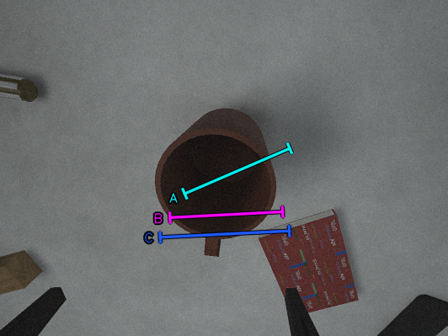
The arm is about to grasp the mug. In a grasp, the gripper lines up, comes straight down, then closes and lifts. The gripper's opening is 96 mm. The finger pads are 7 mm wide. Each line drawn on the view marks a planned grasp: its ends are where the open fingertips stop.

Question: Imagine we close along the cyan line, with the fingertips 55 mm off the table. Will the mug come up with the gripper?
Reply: Yes.
